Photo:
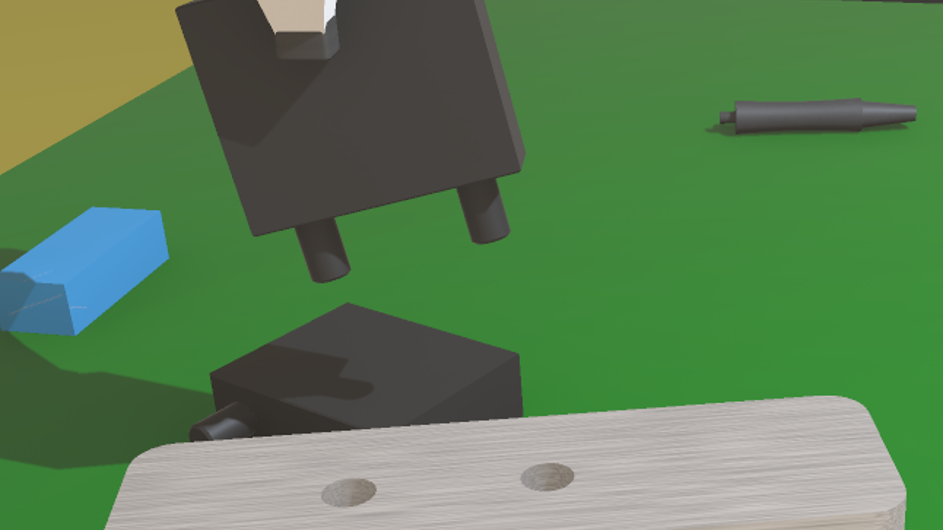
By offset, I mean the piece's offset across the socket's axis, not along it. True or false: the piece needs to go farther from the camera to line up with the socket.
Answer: False
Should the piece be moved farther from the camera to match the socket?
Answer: No
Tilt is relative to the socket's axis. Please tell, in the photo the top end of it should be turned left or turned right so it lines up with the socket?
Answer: right
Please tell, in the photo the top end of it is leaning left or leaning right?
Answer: left
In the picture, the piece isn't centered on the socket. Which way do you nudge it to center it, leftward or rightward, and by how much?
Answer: Rightward, 2.4 mm
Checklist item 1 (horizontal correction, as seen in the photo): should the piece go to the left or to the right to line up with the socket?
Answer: Right
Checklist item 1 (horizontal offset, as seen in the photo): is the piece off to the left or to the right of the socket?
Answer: Left
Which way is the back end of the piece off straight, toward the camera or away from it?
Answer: Away from the camera, by 10°.
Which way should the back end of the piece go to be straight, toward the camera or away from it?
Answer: Toward the camera, by 10°.
